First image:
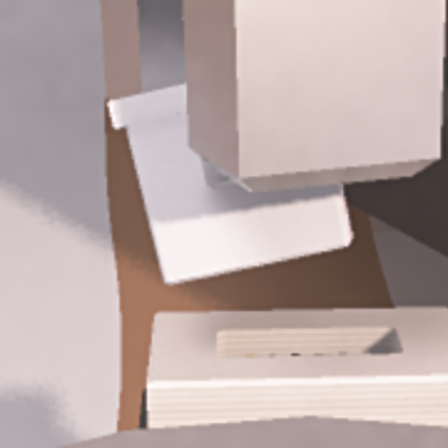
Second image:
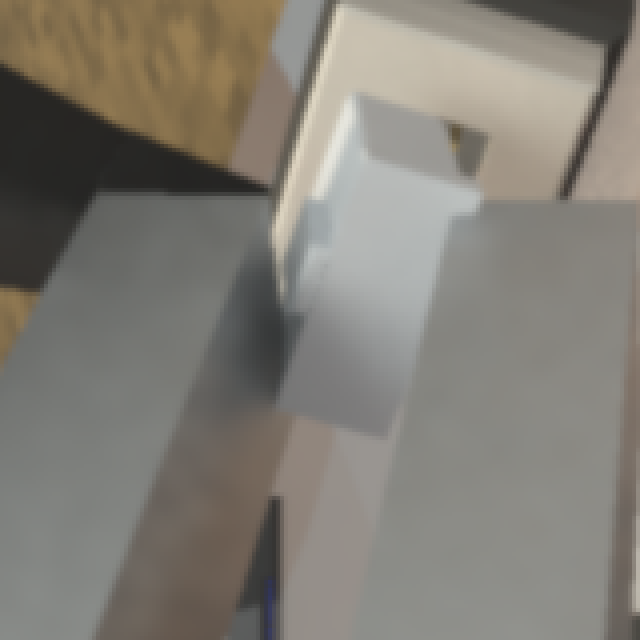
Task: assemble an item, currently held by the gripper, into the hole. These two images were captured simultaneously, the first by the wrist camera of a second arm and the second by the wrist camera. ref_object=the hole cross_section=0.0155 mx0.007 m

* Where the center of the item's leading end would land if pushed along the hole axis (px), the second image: [379, 148]

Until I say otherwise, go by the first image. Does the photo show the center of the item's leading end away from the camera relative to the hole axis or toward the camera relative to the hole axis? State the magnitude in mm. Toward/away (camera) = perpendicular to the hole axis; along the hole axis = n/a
3.8 mm toward

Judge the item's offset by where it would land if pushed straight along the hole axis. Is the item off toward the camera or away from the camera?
toward the camera
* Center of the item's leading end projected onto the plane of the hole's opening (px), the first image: [261, 357]
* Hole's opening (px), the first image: [308, 341]
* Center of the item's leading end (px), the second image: [359, 208]
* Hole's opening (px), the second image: [414, 213]
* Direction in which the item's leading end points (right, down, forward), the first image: [0.22, 0.94, 0.28]
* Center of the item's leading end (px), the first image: [260, 261]

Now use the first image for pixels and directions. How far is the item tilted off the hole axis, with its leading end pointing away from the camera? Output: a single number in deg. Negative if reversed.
-10

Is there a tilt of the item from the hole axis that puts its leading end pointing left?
No
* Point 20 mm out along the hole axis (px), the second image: [368, 382]

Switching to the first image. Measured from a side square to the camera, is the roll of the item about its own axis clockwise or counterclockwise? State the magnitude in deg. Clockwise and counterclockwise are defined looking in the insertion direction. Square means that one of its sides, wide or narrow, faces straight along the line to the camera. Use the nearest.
5° clockwise
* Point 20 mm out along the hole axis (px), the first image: [307, 98]
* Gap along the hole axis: 8.1 mm
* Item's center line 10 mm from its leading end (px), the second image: [370, 272]

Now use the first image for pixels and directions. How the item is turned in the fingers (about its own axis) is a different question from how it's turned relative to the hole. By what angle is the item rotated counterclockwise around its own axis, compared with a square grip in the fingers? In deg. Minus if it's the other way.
-23

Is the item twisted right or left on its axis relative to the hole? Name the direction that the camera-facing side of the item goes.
Left
